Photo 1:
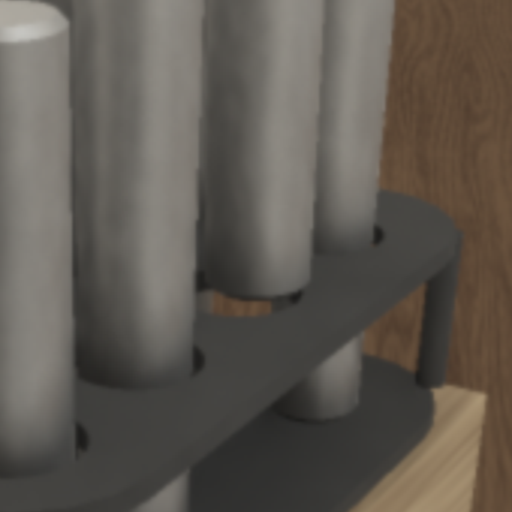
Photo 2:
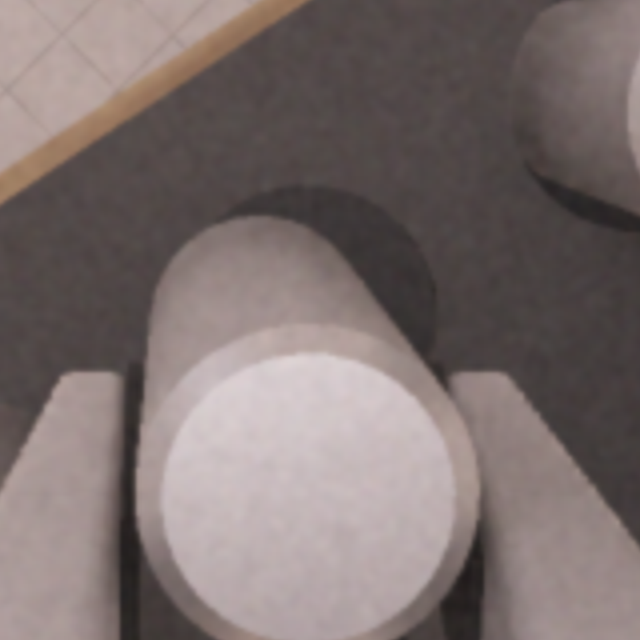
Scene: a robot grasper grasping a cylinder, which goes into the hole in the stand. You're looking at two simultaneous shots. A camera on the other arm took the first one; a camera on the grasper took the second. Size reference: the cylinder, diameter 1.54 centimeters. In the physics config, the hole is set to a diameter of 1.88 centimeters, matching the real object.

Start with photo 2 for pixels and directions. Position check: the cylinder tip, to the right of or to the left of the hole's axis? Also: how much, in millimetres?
left, 3.4 mm
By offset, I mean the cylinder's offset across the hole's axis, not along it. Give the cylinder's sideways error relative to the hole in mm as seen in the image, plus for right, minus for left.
-3.4 mm
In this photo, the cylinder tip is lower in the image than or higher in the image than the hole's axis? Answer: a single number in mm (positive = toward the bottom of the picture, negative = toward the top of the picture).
0.4
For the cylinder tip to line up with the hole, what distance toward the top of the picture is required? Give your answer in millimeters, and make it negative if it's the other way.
0.4
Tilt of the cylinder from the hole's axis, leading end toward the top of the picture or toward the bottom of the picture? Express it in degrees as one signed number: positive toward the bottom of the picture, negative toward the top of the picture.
0
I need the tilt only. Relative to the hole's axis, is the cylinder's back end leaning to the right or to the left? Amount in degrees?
right, 1 degree
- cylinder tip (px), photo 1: (256, 284)
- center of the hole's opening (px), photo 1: (237, 291)
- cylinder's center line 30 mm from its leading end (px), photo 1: (263, 76)
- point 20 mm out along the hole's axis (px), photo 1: (243, 155)
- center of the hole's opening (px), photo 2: (306, 317)
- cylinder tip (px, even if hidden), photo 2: (258, 322)
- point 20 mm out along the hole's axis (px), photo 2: (314, 344)
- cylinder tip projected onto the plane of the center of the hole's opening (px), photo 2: (258, 322)
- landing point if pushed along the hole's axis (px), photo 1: (256, 286)
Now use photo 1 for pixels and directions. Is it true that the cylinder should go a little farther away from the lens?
No
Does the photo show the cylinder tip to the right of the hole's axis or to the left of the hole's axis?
right
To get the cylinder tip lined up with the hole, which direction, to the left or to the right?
left
